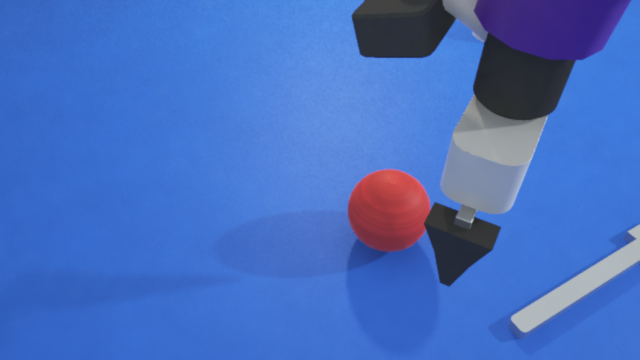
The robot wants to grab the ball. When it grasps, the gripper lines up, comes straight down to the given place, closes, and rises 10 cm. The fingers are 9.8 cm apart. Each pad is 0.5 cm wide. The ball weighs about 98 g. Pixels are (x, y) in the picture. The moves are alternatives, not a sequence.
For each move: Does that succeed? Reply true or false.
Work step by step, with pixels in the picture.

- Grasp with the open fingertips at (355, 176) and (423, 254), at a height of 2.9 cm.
Way in: clear.
The fingers overlap it by 3.8 cm from their tips.
Width at the pads: 6.7 cm
Once gripped, the pads press on it head-on.
Weight: about 98 g
Center of mass: (388, 210), 0.1 cm horizontally from the middle of where it's gripped
The pads can hold that.
Answer: true

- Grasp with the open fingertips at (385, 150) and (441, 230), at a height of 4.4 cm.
Way in: clear.
The fingers overlap it by 1.6 cm from their tips.
They meet a corner or a slope.
That's too steep for friction to hold.
Answer: false

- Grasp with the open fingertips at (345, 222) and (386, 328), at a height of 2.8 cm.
Way in: a finger hits the ball at (352, 207).
Answer: false

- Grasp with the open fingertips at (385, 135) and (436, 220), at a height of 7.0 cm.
Way in: clear.
Between the pads: nothing. They close 0.4 cm short of it.
Answer: false

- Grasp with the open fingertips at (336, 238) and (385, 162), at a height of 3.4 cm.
Way in: clear.
The fingers overlap it by 2.5 cm from their tips.
They meet a corner or a slope.
That's too steep for friction to hold.
Answer: false

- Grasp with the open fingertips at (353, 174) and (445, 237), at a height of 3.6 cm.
Way in: clear.
The fingers overlap it by 3.1 cm from their tips.
Width at the pads: 6.6 cm
Once gripped, the pads press on it about 20° from head-on.
Weight: about 98 g
Center of mass: (388, 210), 0.9 cm horizontally from the middle of where it's gripped
The pads can hold that.
Answer: true
